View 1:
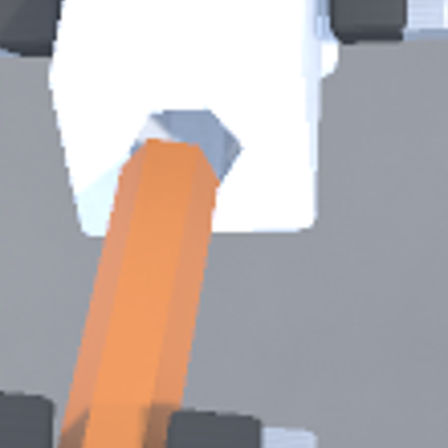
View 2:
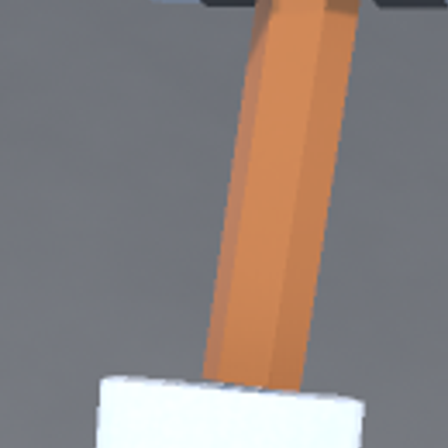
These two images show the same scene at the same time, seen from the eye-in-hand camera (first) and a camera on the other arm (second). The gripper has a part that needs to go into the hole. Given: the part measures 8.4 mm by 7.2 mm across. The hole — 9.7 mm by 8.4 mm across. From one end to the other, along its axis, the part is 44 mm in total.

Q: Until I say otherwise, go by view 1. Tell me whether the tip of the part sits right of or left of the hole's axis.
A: Left
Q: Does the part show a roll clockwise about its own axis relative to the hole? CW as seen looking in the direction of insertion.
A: Yes
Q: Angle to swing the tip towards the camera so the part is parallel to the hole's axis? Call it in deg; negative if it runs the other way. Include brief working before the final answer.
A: Tip at [170, 174]
20 mm back along its center line: [135, 347]
If it were straight, that would be at [149, 347]
The difference has a component of 1.4 px away from the camera
At about 8.88 px/mm, that's 1.4 / 8.88 = 0.2 mm
Its rear end leans asin(0.2 / 20) = 1° that way, so its tip points towards the camera
Answer: -1
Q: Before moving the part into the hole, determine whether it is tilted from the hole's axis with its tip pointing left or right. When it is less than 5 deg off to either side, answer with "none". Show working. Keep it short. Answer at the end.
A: Tip at [170, 174]
20 mm back along its center line: [135, 347]
If it were straight, that would be at [149, 347]
The difference has a component of 13.9 px left
At about 13.03 px/mm, that's 13.9 / 13.03 = 1.1 mm
Its rear end leans asin(1.1 / 20) = 3° that way, so its tip points right
Answer: none
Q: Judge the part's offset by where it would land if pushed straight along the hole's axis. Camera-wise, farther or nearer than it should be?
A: Farther
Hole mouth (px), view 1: [185, 149]
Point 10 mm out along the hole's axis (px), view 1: [176, 232]
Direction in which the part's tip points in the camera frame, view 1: [0.16, -0.74, 0.65]
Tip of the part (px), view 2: [250, 384]
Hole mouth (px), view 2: [231, 388]
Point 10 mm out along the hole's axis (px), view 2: [243, 263]
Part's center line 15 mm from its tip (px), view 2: [277, 201]
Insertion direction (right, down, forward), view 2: [-0.09, 0.98, 0.17]
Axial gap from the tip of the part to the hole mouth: 0.4 mm
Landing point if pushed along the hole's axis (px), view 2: [250, 389]
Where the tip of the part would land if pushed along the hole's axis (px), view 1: [170, 171]
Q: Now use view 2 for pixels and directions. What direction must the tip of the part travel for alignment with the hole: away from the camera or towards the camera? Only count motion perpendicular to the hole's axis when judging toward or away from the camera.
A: Towards
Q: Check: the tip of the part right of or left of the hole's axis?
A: Right
